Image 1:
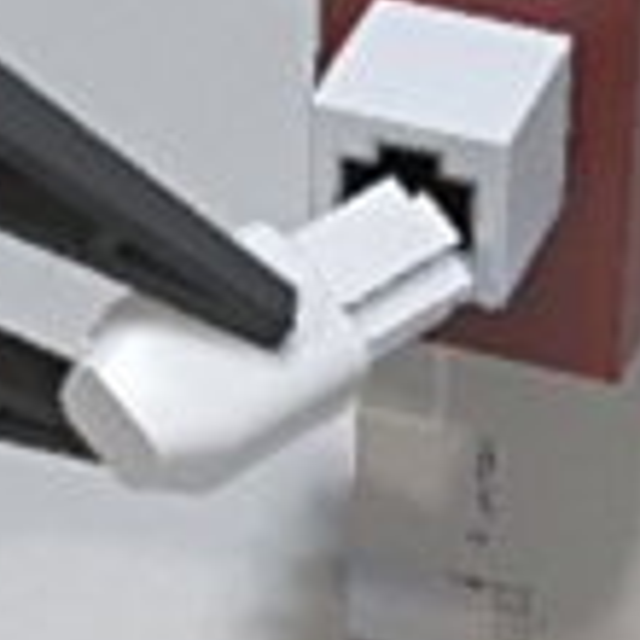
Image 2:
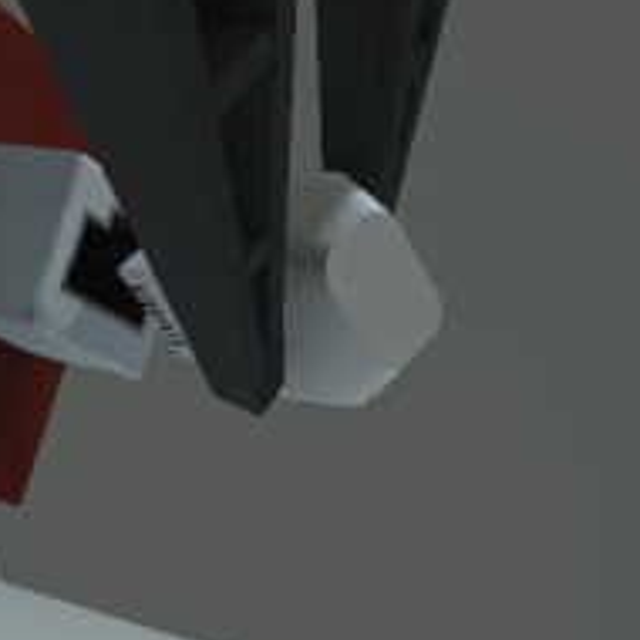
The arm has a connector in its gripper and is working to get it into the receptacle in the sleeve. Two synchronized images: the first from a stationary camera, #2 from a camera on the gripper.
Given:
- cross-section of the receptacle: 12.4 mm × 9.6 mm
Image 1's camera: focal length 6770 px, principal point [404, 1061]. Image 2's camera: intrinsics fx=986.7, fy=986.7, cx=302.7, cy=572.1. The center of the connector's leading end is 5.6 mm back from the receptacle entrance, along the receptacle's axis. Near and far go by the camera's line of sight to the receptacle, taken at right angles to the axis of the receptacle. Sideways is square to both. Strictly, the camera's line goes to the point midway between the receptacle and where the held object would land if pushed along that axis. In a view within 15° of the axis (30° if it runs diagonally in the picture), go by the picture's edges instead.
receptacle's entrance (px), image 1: [405, 204]
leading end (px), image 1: [419, 247]
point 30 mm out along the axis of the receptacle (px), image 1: [292, 386]
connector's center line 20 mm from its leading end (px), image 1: [259, 341]
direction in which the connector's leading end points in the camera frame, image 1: [0.70, -0.47, 0.54]
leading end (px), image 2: [171, 295]
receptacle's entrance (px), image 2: [115, 275]
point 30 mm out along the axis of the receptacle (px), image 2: [353, 318]
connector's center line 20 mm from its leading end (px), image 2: [266, 294]
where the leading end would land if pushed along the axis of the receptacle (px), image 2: [133, 288]
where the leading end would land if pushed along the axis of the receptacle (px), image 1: [439, 214]
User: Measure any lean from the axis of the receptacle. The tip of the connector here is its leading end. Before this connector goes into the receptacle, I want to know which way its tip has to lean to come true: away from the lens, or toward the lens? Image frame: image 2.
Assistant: Toward the lens
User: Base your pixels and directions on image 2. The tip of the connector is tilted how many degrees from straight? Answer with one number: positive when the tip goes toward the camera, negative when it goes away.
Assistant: -25°
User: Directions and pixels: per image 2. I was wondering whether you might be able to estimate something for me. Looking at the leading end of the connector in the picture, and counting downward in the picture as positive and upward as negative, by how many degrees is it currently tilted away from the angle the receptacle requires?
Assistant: +5°
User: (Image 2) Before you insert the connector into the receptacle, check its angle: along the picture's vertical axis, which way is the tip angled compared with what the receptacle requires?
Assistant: Down
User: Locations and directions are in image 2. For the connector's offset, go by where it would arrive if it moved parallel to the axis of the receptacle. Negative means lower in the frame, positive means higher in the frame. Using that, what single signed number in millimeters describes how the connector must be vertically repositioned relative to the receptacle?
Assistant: +1.1 mm
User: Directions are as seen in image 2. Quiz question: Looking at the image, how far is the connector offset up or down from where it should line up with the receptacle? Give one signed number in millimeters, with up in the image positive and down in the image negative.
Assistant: -1.1 mm
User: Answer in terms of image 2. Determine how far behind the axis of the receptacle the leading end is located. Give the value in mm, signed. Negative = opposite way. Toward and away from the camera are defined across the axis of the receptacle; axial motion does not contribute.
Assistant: 3.0
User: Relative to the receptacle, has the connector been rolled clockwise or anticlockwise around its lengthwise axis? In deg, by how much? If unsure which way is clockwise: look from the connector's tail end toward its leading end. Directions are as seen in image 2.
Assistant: 29° clockwise
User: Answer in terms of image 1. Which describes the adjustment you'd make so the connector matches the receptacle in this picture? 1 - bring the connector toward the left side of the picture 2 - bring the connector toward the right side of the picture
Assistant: 1
